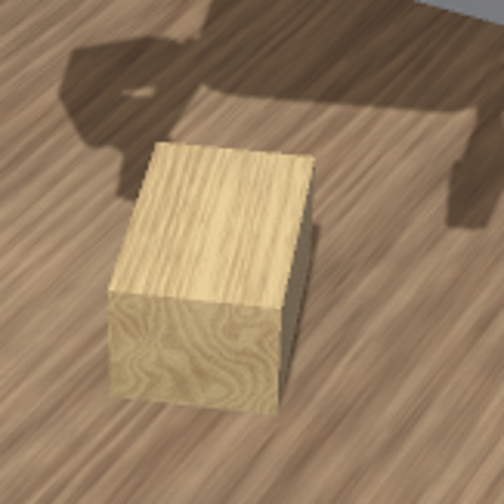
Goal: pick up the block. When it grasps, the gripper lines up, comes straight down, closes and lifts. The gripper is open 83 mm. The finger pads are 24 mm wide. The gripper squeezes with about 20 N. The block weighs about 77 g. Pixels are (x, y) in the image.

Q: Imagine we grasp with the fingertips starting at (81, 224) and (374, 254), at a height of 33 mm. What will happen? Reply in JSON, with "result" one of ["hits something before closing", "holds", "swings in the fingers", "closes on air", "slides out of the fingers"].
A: {"result": "holds"}
